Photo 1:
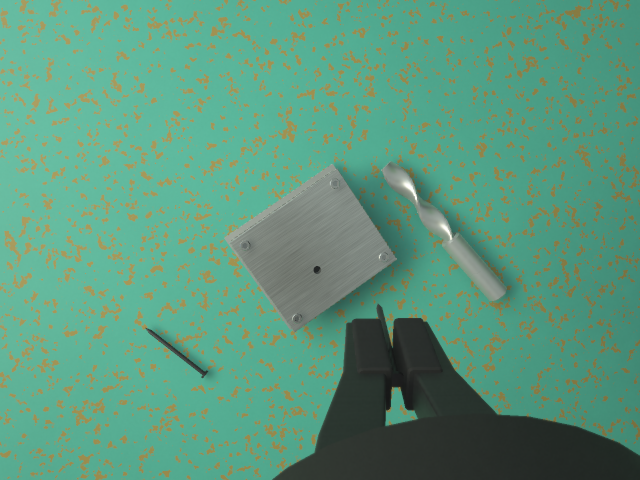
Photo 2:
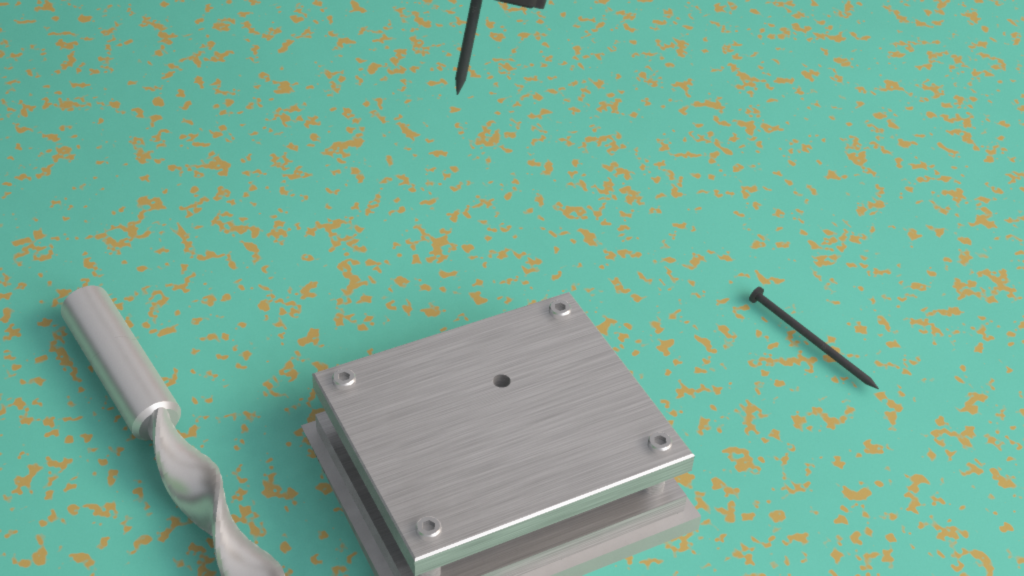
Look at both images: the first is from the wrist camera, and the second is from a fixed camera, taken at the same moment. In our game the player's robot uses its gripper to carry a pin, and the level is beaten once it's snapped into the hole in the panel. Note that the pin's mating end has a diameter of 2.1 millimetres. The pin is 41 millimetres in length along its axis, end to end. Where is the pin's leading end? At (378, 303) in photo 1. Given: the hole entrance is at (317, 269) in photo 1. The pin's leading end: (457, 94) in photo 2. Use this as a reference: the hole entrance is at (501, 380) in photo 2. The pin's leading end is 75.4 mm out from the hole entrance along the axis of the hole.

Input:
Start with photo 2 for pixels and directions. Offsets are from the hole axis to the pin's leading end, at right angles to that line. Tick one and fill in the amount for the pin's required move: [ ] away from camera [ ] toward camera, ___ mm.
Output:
Toward camera, 2.3 mm
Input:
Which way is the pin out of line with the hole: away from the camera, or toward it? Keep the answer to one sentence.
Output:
It is out of line away from the camera.
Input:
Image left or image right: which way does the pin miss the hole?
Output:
Image left
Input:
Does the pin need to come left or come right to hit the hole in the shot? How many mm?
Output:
Right, 11.0 mm
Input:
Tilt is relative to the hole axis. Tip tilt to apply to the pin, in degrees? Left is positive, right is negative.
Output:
-10°
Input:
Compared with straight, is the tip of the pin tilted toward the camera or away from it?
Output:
The tip is tilted 16° toward the camera.
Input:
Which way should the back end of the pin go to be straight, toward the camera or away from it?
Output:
Toward the camera, by 16°.
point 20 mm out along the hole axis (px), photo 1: (323, 276)
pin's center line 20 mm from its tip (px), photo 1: (385, 336)
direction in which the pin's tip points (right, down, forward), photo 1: [0.00, -0.37, 0.93]
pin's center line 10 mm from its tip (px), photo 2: (467, 44)
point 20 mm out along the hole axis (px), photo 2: (504, 316)
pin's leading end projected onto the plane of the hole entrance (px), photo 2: (452, 371)
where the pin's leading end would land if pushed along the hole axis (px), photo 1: (339, 271)
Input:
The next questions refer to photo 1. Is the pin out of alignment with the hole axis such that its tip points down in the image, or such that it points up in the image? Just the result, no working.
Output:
up
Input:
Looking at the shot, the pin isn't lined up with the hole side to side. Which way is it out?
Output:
Right
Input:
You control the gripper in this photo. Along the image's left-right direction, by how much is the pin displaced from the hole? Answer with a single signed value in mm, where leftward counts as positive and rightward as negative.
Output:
-11.2 mm
